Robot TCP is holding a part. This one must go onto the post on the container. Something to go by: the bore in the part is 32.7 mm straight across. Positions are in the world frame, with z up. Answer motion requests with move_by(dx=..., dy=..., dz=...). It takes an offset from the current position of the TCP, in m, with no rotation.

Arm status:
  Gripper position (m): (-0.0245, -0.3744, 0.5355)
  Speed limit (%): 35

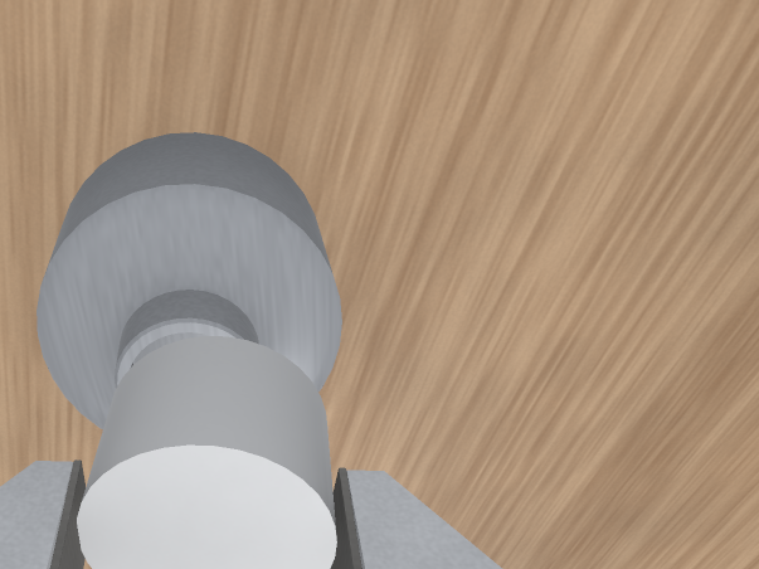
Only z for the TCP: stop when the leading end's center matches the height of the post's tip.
move_by(dx=0.0000, dy=0.0000, dz=-0.0294)
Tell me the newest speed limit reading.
35%
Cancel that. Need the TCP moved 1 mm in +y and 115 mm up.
move_by(dx=0.0000, dy=0.0010, dz=0.1150)
